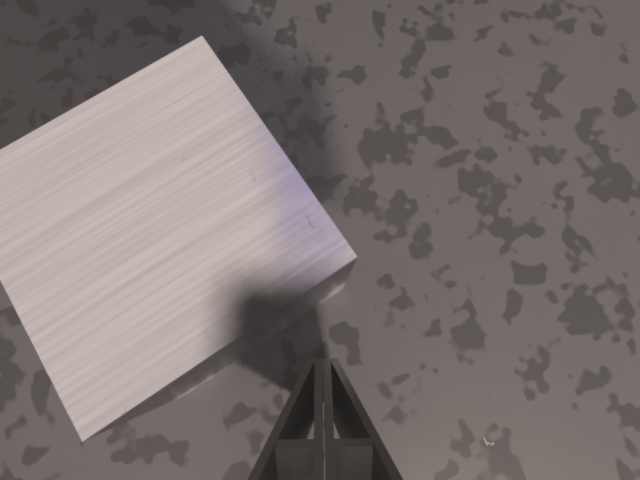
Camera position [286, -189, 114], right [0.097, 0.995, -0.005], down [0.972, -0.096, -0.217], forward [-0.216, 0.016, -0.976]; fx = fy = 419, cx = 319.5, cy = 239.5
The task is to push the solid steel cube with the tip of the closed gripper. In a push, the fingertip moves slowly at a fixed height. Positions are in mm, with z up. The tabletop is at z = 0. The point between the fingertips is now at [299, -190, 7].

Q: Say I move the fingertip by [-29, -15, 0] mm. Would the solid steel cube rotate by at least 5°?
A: Yes.

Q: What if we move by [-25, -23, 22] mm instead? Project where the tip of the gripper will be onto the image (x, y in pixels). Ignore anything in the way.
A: [199, 283]
